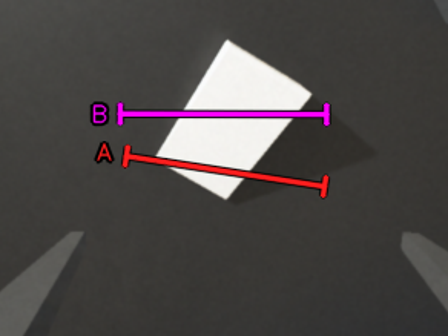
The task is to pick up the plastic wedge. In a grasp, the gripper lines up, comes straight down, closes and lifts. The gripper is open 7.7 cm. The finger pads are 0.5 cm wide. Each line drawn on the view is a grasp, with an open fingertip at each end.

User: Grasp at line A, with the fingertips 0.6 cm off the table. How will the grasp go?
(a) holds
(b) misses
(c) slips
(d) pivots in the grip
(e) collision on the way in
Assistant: c
